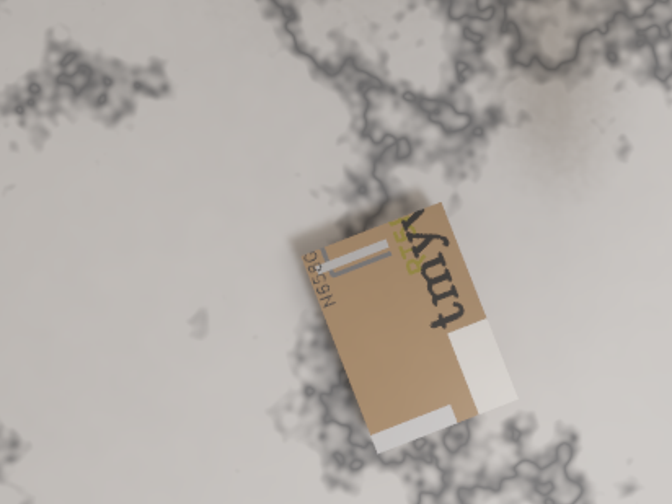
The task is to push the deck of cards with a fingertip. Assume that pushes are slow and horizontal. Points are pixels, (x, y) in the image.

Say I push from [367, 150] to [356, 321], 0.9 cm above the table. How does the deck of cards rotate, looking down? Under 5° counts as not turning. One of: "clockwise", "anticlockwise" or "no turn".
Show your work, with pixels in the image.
In the image, it goes mostly down.
The center of mass is at [408, 327].
The push's line passes left of the center of mass.
Pushing down, left of the center of mass, turns it counterclockwise.
Answer: anticlockwise
